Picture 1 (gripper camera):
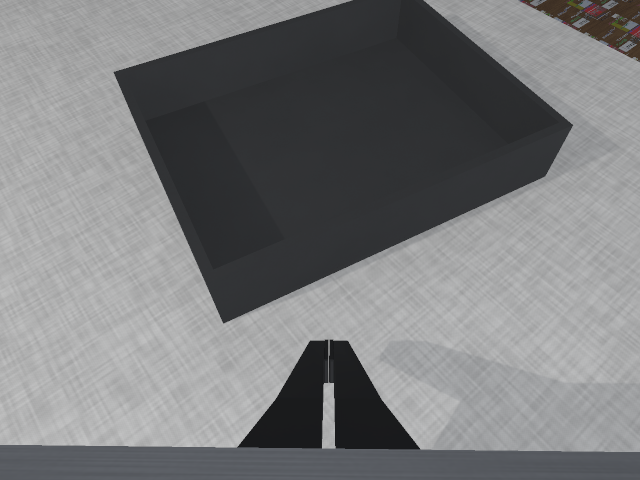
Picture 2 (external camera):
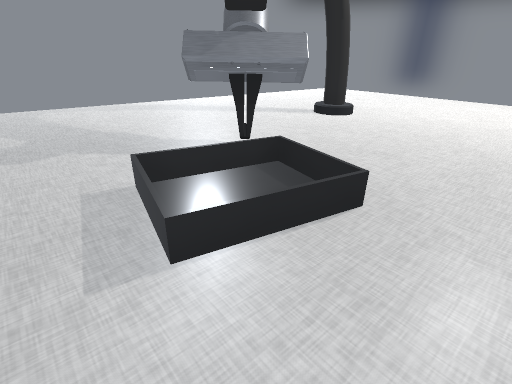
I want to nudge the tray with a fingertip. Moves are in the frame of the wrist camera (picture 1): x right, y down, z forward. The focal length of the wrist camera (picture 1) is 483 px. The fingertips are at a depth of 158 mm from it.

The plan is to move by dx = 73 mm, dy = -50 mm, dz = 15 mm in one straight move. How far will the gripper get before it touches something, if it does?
All the way

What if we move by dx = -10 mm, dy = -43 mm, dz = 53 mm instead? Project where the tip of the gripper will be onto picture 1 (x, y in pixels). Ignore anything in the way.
(303, 224)

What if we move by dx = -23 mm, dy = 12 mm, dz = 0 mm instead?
(259, 387)

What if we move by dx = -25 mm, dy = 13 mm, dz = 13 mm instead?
(257, 377)
